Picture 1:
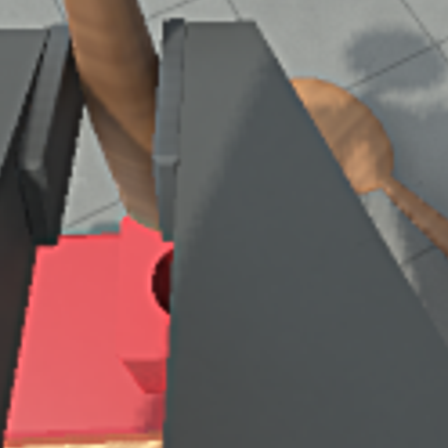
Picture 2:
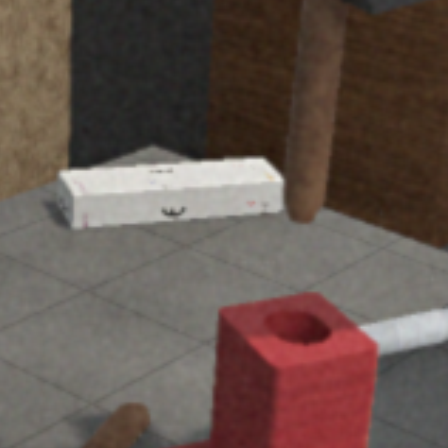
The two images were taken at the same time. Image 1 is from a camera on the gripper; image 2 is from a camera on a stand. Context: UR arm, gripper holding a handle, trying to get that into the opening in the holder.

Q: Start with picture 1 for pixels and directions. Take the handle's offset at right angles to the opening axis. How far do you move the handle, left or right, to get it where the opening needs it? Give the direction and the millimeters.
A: 3.9 mm right
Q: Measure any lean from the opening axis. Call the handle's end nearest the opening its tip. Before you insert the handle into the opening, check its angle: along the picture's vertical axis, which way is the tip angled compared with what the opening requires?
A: Up
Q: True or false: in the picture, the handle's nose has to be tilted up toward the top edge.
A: False
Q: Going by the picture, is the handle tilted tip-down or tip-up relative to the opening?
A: tip-up
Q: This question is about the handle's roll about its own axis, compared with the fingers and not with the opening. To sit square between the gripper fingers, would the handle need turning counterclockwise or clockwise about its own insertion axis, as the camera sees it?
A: Counterclockwise
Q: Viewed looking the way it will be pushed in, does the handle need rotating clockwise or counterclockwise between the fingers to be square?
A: counterclockwise
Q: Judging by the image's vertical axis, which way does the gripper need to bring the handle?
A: Down
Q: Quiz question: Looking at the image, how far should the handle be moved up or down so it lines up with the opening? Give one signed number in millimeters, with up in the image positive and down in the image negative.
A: -3.7 mm
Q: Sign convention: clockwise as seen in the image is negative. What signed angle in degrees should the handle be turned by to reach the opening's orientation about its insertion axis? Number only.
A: 26
